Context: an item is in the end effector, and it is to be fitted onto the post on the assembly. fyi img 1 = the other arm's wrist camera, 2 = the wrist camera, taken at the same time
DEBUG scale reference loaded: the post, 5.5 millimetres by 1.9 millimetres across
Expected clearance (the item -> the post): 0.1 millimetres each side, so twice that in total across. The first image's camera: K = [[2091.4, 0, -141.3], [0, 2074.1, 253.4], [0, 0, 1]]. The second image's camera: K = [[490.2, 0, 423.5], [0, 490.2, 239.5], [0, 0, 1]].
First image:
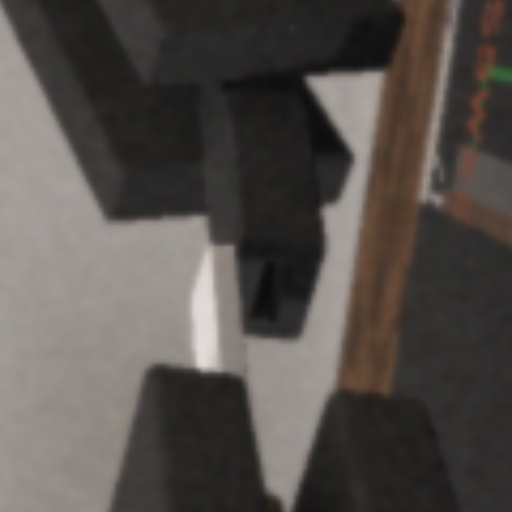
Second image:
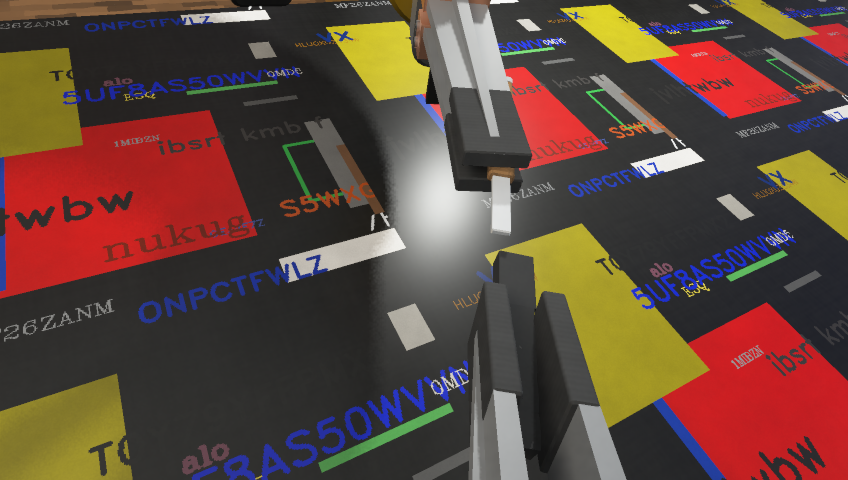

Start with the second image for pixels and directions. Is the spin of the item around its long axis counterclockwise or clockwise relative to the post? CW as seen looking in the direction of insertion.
clockwise

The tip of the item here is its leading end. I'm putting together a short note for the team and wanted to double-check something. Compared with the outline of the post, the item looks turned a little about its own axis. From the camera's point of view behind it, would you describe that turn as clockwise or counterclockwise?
Clockwise

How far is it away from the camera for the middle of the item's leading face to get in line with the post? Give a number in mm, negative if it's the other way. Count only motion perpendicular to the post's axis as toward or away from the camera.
-7

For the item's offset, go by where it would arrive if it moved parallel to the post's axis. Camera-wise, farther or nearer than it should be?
Farther

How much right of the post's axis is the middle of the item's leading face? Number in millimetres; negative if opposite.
+3

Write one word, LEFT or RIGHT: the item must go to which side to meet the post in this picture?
LEFT
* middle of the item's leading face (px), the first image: (270, 292)
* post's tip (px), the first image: (212, 270)
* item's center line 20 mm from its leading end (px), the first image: (252, 125)
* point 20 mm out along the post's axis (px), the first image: (198, 98)
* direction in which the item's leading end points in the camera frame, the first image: [-0.07, 0.67, -0.74]
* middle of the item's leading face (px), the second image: (512, 259)
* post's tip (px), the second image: (500, 233)
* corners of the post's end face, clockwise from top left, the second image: (491, 229), (511, 232), (509, 236), (490, 233)
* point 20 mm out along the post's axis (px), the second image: (500, 290)
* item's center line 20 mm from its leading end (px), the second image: (514, 318)
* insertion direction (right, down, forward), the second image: [0.11, -0.74, 0.67]
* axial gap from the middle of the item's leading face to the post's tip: 4 mm
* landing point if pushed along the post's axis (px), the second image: (512, 249)
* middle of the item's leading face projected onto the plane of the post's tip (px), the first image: (275, 330)
